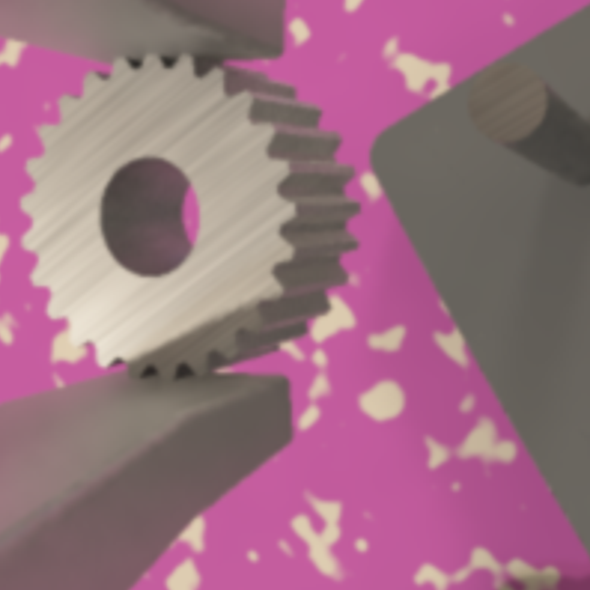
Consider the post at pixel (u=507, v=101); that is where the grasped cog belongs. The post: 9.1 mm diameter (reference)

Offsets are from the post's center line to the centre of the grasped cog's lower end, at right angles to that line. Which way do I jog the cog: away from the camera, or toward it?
toward
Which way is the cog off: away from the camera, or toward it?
away
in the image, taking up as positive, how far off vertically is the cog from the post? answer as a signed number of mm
-22 mm
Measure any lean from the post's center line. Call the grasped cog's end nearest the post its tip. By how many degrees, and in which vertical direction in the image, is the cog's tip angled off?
5° up
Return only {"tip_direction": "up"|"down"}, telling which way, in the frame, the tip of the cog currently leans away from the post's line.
{"tip_direction": "up"}
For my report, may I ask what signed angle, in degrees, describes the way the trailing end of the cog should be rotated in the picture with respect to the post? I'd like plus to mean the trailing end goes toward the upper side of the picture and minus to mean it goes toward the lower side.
+5°
